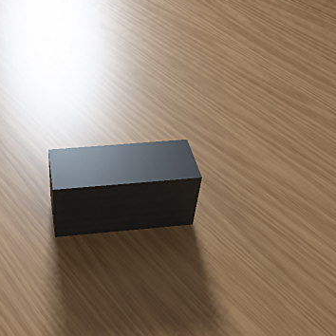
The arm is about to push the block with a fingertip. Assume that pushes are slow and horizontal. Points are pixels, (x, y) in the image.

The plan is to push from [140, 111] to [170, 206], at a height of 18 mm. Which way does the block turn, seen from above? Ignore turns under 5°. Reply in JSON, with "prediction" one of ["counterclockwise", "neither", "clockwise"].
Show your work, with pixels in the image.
In the image, it goes mostly down.
The center of mass is at [121, 187].
The push's line passes right of the center of mass.
Pushing down, right of the center of mass, turns it clockwise.
Answer: {"prediction": "clockwise"}
